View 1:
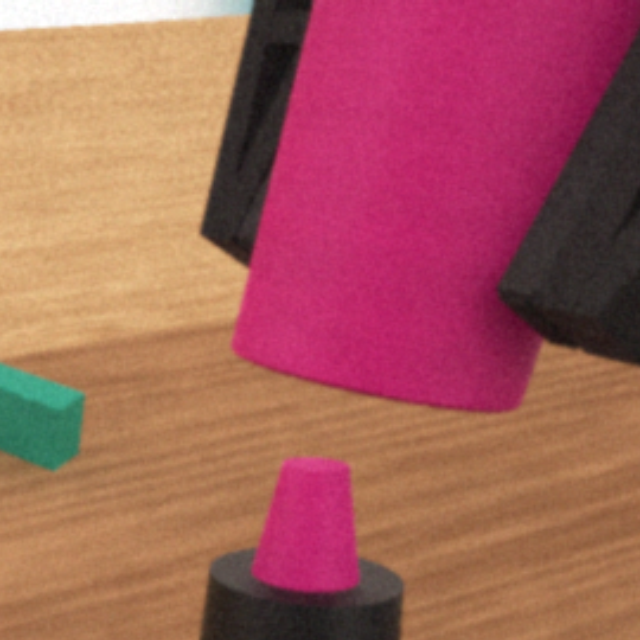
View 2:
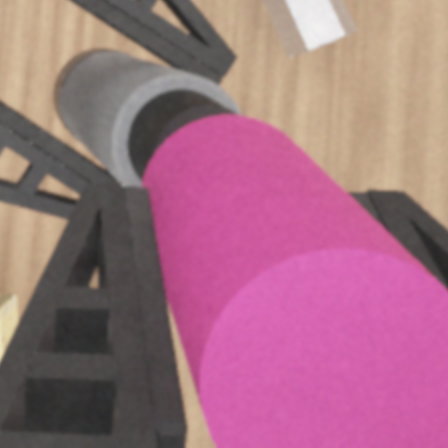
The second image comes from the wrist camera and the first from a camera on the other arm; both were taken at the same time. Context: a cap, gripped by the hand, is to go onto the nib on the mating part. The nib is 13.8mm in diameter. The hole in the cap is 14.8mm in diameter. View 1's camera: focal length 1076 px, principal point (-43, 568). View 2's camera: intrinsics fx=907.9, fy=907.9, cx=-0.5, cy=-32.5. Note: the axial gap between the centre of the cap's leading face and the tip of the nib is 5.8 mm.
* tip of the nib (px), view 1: (316, 464)
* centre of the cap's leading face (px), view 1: (369, 377)
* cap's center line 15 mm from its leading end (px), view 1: (445, 118)
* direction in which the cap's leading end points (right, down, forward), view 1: [-0.15, 0.92, 0.35]
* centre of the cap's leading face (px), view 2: (228, 200)
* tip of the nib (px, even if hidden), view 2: (230, 173)
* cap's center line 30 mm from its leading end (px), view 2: (322, 354)
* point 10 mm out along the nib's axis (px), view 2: (264, 193)
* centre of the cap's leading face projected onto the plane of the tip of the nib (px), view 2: (210, 188)
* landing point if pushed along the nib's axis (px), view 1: (358, 467)
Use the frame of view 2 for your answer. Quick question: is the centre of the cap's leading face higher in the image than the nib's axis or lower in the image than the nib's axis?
lower
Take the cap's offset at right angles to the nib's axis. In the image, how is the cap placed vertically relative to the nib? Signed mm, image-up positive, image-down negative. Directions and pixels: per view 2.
-1.6 mm
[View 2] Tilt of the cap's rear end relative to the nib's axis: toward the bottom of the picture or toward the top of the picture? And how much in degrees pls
down, 6°
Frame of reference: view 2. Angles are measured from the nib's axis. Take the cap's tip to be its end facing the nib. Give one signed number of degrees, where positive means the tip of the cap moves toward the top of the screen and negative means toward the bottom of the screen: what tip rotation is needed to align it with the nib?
-6
